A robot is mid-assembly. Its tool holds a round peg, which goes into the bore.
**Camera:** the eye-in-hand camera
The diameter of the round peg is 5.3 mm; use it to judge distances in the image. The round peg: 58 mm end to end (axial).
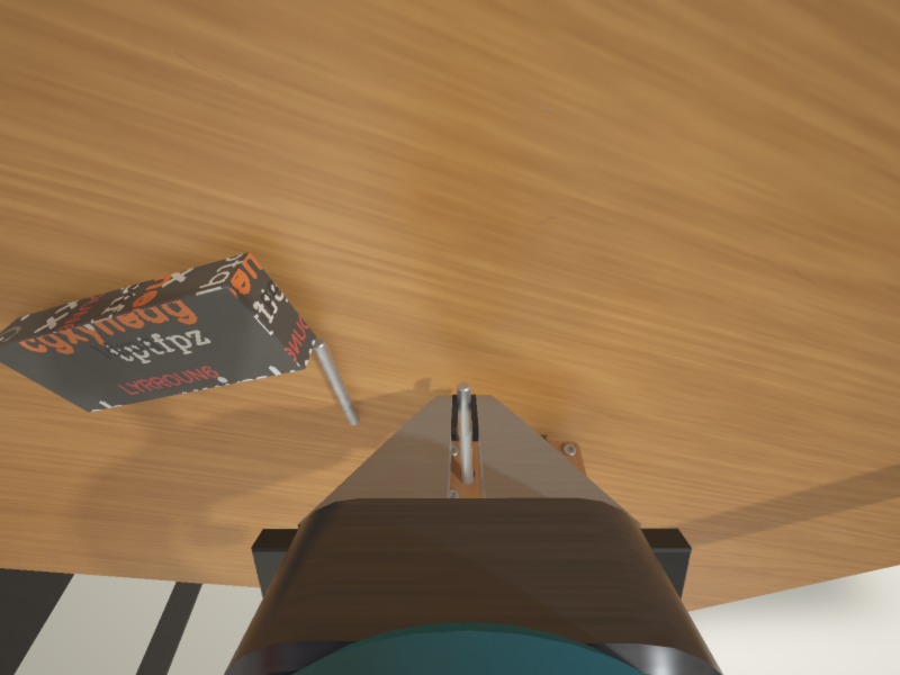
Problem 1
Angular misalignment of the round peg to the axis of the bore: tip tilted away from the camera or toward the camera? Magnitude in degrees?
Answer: toward, 11.9°
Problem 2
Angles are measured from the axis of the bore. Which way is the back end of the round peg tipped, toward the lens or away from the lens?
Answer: Away from the lens
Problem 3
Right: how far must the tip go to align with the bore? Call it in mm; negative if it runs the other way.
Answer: 0.3
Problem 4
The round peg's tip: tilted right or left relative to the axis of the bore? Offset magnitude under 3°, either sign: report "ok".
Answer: ok
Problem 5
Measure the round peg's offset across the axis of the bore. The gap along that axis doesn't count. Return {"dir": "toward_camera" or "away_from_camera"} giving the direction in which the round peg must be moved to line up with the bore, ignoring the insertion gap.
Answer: {"dir": "away_from_camera"}
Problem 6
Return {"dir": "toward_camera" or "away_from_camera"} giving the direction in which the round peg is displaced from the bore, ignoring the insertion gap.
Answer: {"dir": "toward_camera"}
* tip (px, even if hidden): (467, 480)
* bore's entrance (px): (467, 473)
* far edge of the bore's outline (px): (467, 466)
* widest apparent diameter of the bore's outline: 14 px
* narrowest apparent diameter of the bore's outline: 14 px
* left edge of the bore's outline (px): (460, 473)
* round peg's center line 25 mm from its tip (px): (465, 443)
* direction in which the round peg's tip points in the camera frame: [0.05, 0.83, 0.56]
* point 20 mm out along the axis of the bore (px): (467, 453)
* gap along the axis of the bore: 0.6 mm
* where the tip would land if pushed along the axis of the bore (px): (467, 480)
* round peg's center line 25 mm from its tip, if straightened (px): (467, 454)
